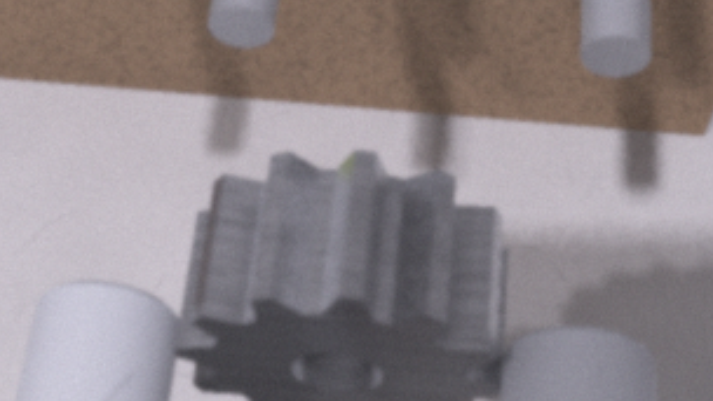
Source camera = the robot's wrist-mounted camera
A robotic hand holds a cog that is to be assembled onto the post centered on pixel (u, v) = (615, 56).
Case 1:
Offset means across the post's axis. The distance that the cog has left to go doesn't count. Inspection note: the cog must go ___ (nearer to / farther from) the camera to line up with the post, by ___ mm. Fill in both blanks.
Nearer to, 14 mm
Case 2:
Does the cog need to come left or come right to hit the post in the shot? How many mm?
Right, 20 mm
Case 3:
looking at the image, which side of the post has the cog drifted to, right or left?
left
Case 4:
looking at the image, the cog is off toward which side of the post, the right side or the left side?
the left side
